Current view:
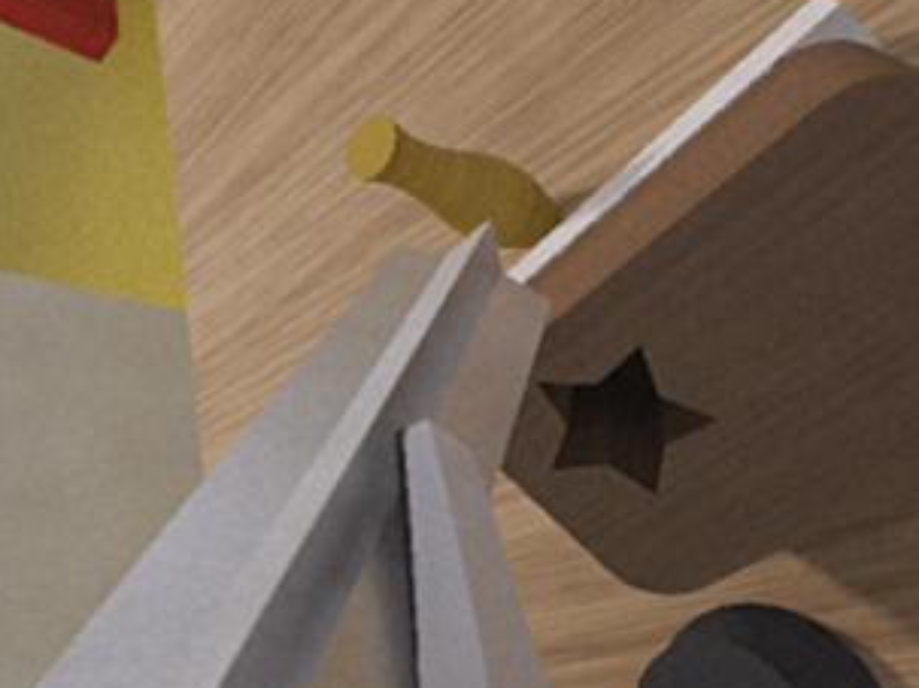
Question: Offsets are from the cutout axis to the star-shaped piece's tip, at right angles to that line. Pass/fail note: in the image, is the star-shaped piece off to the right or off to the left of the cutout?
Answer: Off to the left
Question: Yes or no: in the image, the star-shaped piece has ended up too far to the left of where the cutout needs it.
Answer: Yes
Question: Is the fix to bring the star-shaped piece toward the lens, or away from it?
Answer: Away from the lens, 18.7 mm.
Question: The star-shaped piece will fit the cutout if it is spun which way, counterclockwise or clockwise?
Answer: counterclockwise
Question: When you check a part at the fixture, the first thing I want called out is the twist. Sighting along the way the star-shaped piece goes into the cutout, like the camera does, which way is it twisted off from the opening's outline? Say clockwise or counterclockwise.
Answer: clockwise
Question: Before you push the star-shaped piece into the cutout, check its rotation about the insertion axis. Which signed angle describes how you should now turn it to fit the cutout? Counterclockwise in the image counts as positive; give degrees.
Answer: +10°
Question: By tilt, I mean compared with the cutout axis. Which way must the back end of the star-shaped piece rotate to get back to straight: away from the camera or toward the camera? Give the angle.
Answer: Toward the camera, 2°
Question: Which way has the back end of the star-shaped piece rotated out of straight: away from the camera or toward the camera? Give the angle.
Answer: Away from the camera, 2°
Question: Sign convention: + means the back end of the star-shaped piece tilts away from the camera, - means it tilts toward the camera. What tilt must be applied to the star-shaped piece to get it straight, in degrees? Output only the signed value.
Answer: -2
